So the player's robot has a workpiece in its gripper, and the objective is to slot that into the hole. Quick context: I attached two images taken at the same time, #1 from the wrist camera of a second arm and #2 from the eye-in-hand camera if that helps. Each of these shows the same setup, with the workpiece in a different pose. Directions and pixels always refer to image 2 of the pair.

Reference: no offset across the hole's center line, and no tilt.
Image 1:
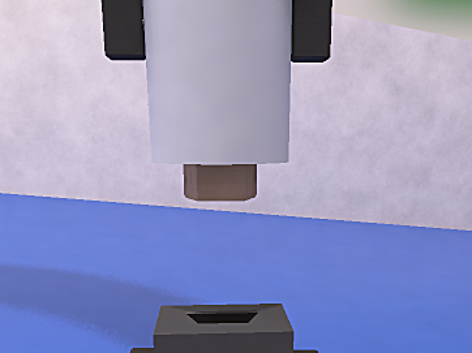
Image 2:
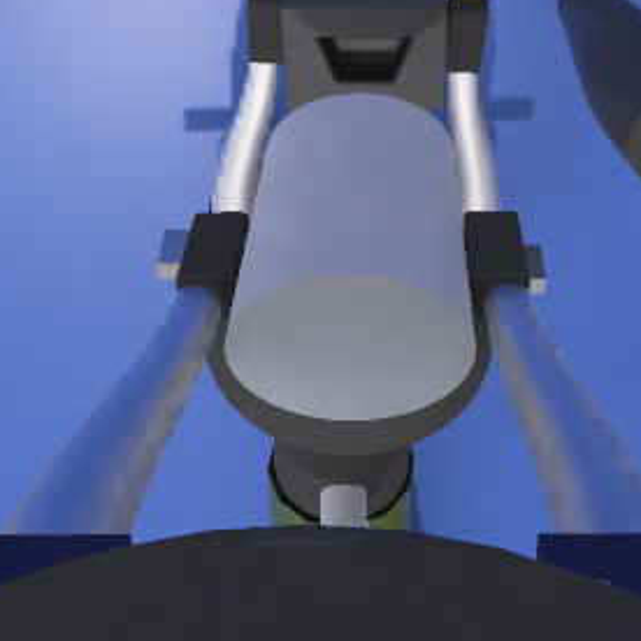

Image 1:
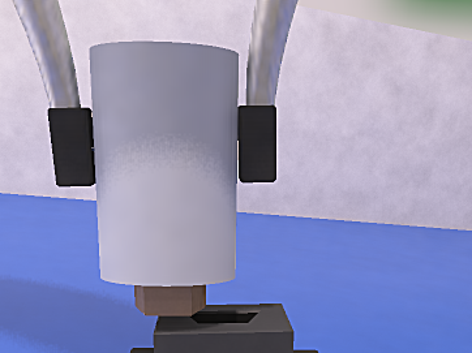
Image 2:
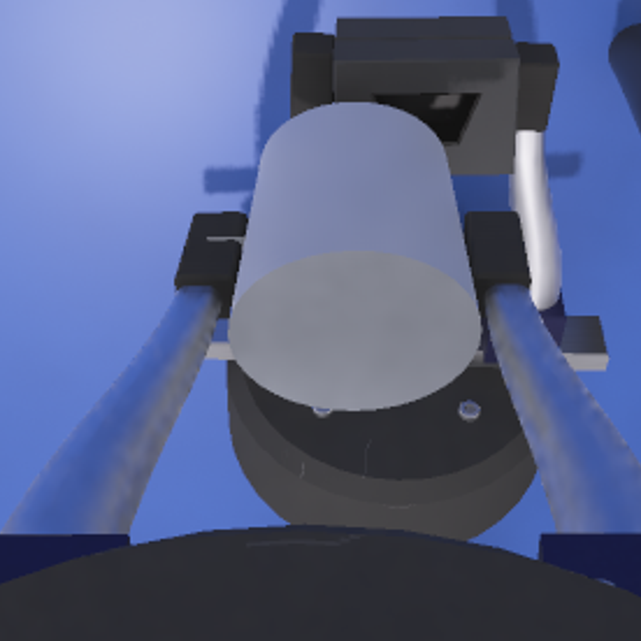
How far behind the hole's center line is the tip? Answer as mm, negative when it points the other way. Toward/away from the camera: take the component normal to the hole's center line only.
3.4
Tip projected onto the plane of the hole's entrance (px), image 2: [354, 138]
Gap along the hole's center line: 2.8 mm

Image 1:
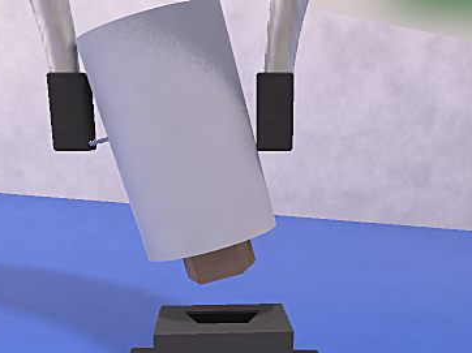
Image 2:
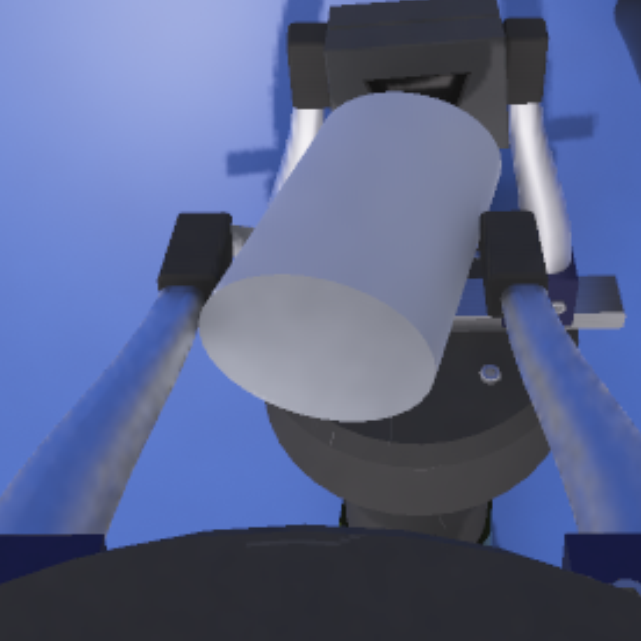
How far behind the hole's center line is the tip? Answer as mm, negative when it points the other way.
-0.1
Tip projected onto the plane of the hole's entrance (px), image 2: [418, 101]
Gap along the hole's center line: 11.1 mm

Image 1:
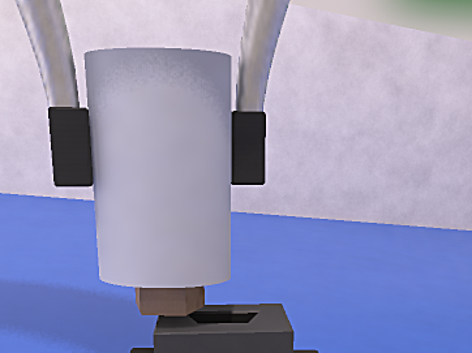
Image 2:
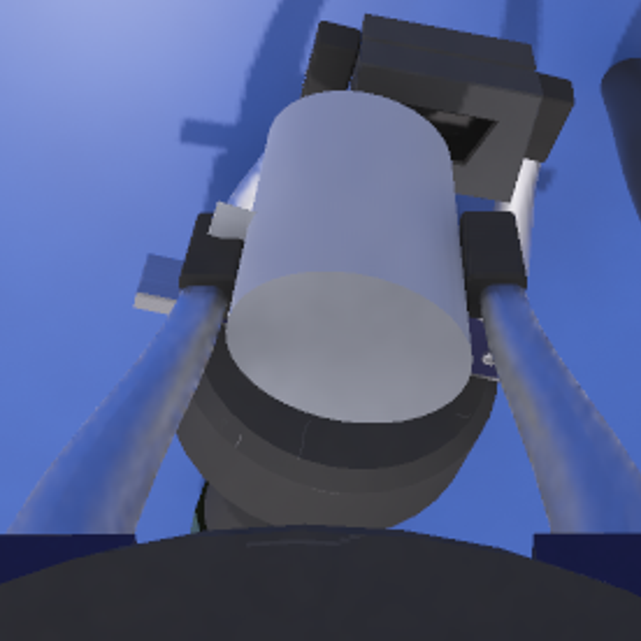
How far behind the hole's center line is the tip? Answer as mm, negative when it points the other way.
-2.1
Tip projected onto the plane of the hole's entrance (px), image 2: [361, 125]
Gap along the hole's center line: 2.1 mm

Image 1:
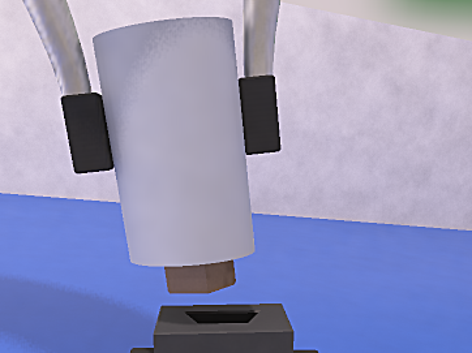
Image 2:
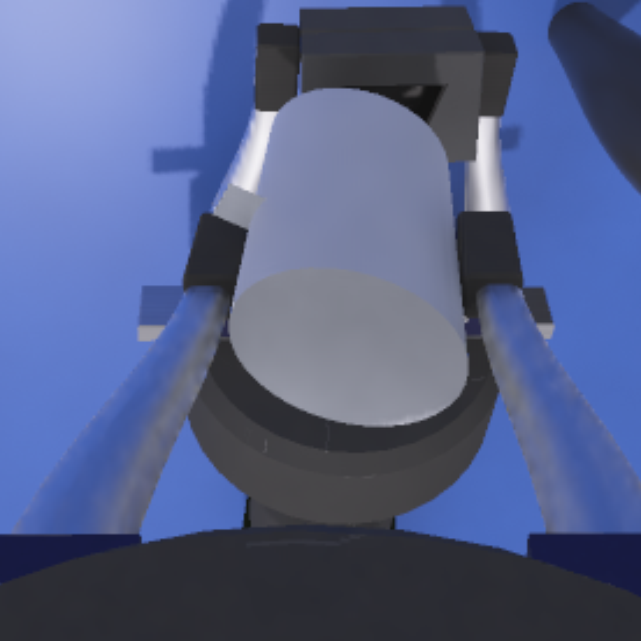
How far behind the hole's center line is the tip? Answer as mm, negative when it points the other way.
-1.2
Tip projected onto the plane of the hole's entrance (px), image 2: [358, 111]
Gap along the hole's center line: 7.5 mm

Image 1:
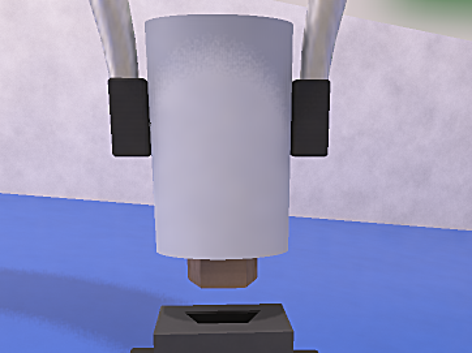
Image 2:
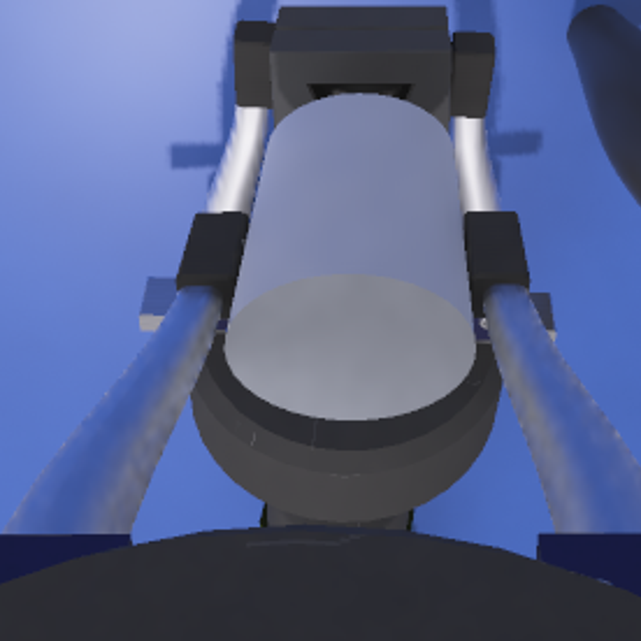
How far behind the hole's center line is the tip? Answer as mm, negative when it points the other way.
0.1
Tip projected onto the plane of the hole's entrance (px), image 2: [362, 109]
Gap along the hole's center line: 8.7 mm
